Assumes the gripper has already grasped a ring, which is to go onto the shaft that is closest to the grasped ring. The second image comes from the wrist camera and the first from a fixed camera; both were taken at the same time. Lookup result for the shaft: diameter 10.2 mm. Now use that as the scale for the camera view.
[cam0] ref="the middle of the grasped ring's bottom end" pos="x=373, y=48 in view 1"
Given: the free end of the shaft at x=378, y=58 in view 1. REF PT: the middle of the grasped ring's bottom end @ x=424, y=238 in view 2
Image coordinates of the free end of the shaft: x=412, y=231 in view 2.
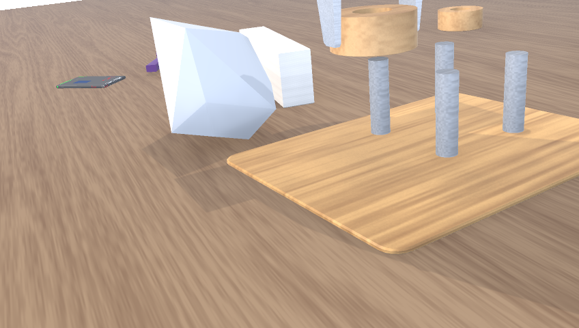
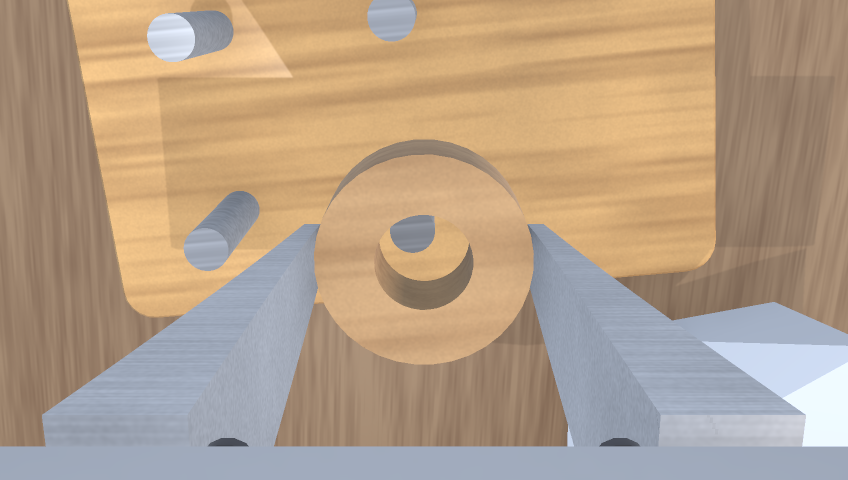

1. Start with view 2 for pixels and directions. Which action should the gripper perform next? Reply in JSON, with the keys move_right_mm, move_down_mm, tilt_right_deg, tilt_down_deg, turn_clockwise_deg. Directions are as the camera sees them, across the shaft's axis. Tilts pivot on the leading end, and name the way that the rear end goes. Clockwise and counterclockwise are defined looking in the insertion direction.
{"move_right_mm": -2.6, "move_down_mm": 0.0, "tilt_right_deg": 0, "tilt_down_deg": 0, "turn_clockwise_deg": 0}
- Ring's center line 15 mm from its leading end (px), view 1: x=372, y=17
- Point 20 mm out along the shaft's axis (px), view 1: x=376, y=18
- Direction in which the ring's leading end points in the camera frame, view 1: [0.08, 0.93, 0.35]
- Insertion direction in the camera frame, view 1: [0.09, 0.93, 0.36]
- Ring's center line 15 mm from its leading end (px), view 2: x=423, y=258
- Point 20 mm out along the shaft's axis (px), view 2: x=411, y=256
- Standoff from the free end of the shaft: 5.9 mm
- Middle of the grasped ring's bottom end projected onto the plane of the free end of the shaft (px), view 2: x=424, y=231
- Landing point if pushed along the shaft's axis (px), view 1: x=373, y=59
